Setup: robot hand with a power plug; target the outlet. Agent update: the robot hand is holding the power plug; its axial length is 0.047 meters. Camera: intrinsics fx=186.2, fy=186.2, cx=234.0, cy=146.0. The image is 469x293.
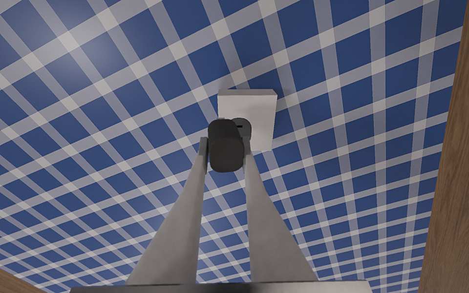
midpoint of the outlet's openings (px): (238, 132)
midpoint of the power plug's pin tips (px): (220, 125)
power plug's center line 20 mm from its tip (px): (222, 136)
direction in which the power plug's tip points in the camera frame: [-0.15, -0.49, 0.86]
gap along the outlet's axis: 19.4 mm
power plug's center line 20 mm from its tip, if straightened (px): (219, 136)
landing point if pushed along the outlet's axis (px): (221, 117)
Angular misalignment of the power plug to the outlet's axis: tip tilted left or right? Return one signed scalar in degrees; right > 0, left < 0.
-7
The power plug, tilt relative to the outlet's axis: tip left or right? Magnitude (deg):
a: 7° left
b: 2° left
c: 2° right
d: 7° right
a
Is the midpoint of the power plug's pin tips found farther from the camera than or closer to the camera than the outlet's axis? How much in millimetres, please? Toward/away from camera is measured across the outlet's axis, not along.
15.4 mm closer
